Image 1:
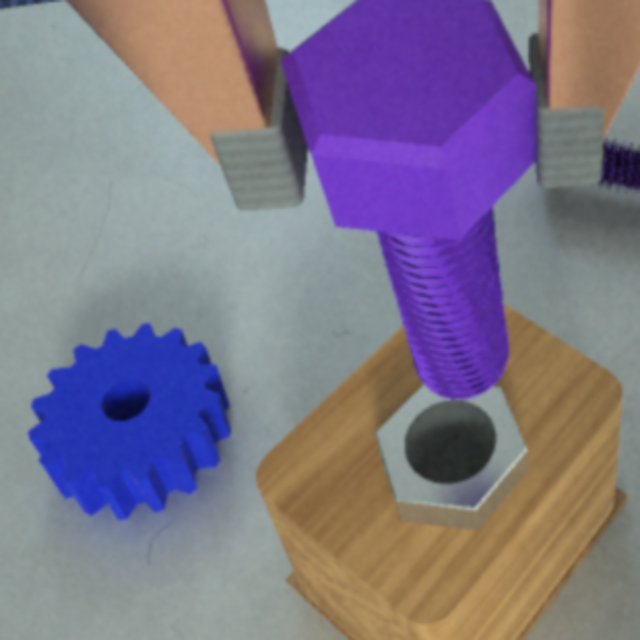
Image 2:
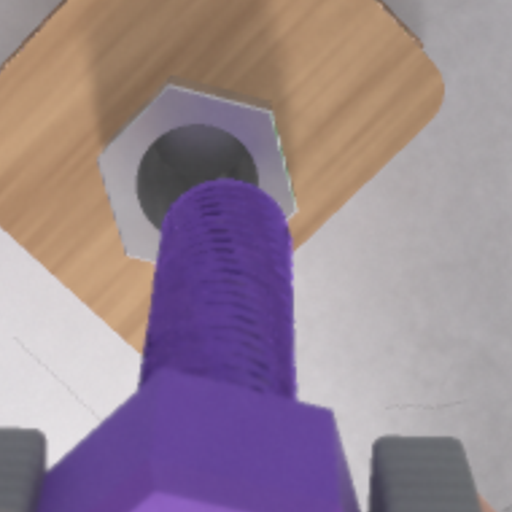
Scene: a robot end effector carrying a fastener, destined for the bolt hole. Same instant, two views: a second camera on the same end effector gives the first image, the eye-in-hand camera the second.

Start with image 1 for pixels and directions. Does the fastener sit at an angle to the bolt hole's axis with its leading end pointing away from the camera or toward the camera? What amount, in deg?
8° away

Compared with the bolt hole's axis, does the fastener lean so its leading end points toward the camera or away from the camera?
away

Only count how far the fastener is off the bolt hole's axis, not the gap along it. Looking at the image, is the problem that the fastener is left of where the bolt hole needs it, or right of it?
It's right of it.

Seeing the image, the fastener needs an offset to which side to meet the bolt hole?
The left

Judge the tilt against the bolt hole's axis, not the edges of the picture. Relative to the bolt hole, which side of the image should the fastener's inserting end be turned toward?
Left

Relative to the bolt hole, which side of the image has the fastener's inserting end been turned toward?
Right
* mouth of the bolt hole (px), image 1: [450, 440]
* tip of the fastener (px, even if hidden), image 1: [462, 356]
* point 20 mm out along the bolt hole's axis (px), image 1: [443, 393]
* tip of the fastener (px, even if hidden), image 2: [226, 237]
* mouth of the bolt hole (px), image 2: [197, 185]
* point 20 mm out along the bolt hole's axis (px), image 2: [195, 214]
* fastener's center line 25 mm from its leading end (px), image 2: [221, 311]
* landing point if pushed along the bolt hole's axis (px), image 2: [226, 186]
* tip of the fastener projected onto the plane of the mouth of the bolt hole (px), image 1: [471, 438]
